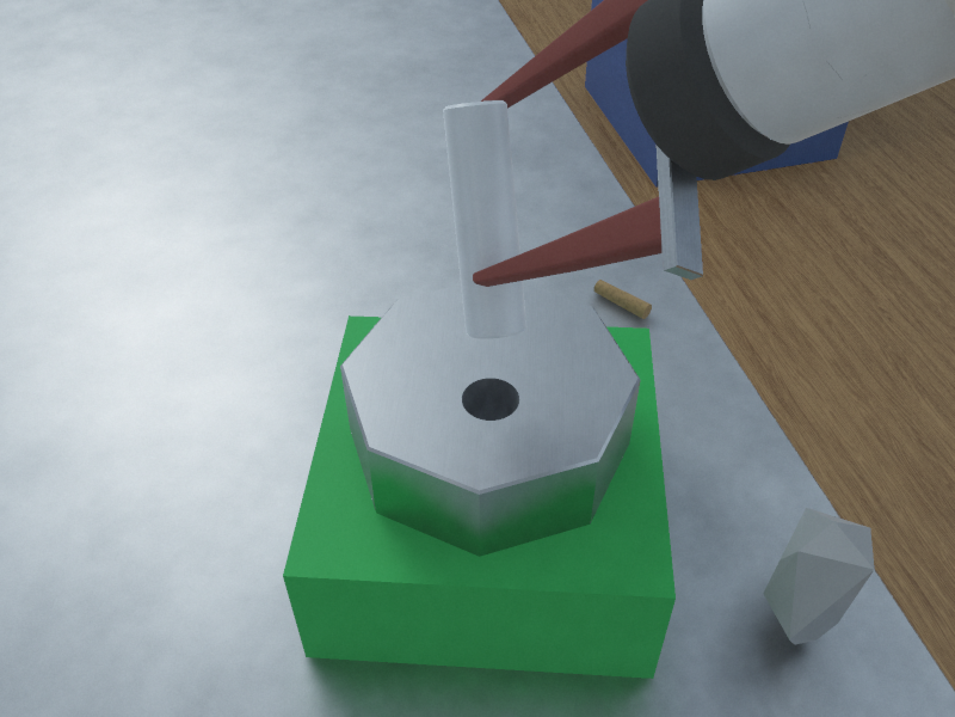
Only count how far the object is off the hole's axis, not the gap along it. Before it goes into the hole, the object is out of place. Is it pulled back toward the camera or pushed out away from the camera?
Pushed out
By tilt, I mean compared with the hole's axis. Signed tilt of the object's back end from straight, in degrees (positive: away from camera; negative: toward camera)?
+32°
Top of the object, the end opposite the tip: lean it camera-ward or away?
Camera-ward
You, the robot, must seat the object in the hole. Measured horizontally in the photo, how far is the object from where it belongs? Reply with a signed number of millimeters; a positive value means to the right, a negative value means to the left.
+3 mm
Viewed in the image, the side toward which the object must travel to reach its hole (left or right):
Left
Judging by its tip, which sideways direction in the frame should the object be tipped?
Left
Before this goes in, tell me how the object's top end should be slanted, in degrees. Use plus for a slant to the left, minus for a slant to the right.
-6°
